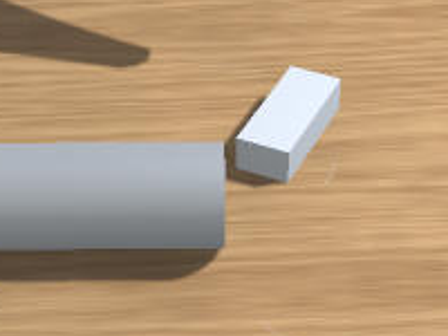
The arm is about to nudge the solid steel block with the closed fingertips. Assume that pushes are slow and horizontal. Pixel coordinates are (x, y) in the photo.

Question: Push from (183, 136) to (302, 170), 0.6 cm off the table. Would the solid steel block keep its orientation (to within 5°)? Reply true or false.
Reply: false
